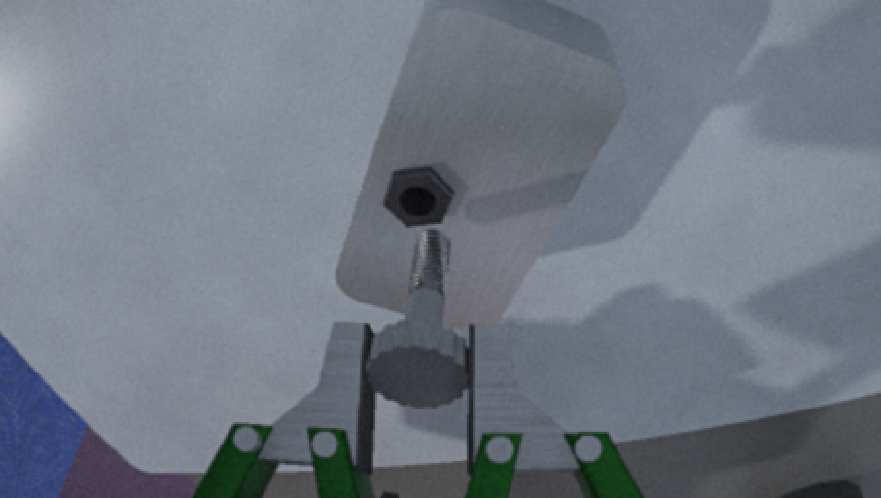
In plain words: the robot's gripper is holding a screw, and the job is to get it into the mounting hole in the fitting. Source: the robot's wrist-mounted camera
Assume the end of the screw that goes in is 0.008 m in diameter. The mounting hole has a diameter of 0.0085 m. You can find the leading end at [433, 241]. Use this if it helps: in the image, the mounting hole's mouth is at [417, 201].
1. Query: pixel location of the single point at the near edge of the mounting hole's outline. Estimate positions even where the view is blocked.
[419, 186]

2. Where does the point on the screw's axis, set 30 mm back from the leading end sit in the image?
[421, 342]

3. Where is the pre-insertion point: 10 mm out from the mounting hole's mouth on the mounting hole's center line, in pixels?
[412, 230]

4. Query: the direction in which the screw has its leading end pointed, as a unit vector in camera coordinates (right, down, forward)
[0.00, -0.67, 0.75]

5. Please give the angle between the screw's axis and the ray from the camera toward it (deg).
41 deg

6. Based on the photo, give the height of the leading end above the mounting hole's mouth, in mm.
4.1 mm

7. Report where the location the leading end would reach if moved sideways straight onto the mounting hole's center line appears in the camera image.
[415, 213]

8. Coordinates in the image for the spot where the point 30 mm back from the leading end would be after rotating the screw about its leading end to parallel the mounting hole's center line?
[421, 342]

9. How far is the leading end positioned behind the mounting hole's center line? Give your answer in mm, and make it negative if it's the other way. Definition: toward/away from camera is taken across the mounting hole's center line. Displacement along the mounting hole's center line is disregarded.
7.2

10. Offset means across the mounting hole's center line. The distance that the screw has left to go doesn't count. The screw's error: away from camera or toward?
Away from the camera.

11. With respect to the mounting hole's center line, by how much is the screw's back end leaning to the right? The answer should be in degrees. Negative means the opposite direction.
0
